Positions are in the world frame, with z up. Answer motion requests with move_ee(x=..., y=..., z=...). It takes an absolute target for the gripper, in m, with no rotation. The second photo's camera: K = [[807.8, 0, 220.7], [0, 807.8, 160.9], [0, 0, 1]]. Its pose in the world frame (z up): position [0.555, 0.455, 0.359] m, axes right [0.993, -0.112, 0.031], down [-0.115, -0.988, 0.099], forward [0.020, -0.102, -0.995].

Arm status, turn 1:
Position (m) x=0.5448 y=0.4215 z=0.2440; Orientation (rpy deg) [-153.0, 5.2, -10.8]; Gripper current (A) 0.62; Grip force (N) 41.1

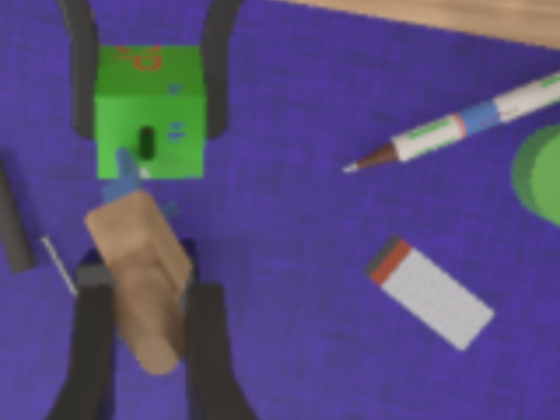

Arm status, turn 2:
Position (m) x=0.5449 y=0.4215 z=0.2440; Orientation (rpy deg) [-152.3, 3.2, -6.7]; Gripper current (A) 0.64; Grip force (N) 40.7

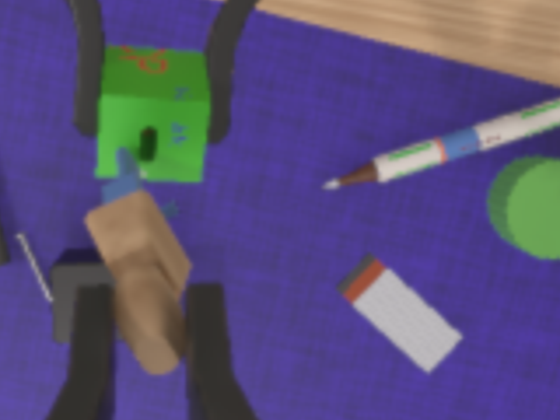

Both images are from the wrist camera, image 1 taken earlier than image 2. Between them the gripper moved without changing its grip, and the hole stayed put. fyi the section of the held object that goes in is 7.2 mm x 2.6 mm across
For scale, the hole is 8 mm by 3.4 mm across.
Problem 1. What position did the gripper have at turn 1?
x=0.5448 y=0.4215 z=0.2440
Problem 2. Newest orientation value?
[-152.3, 3.2, -6.7]
